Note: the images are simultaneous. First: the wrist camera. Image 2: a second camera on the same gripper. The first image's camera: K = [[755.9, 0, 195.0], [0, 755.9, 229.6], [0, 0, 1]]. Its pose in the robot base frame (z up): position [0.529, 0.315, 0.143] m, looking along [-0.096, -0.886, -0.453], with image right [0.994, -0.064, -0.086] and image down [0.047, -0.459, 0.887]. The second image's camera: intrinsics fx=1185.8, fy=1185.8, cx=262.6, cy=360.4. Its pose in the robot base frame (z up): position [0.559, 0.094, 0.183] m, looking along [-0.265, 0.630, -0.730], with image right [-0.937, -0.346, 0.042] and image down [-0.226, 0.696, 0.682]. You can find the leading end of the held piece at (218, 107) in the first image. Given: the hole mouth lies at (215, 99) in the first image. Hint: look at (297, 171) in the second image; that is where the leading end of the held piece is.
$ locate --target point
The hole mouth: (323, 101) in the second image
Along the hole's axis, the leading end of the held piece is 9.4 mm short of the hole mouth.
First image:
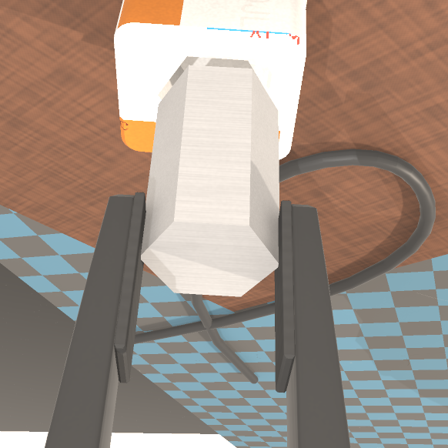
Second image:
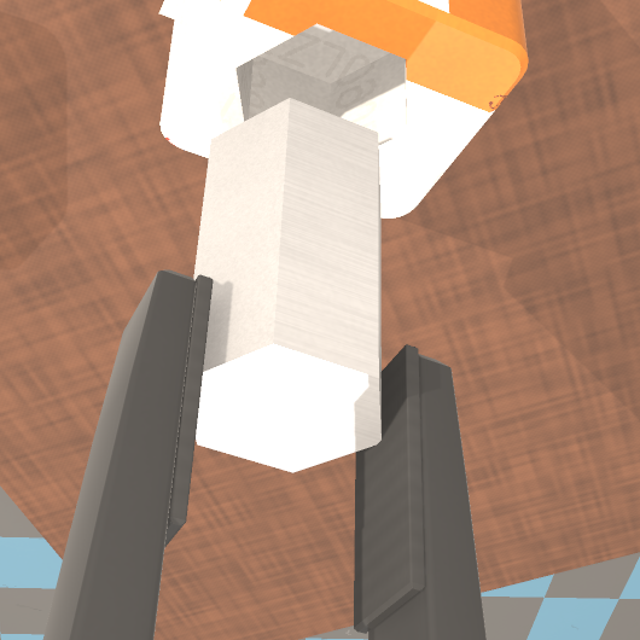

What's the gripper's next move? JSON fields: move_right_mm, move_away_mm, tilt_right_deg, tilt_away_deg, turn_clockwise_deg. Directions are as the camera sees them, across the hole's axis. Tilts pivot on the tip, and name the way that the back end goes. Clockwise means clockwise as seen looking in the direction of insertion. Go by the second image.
{"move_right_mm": 3.3, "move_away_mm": -4.7, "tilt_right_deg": 1, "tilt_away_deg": 2, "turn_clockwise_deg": 0}
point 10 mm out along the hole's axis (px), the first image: (212, 128)
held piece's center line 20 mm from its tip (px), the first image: (214, 175)
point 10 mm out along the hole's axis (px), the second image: (322, 150)
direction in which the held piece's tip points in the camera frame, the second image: [0.06, -0.79, 0.61]
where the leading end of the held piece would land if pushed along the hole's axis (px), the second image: (299, 125)
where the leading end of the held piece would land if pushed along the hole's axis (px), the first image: (220, 80)
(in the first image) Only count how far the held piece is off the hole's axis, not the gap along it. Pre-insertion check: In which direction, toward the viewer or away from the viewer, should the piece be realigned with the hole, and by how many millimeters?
Away from the viewer, 5.7 mm
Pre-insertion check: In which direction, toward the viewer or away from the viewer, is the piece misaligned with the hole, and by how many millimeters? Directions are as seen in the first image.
Toward the viewer, 5.7 mm
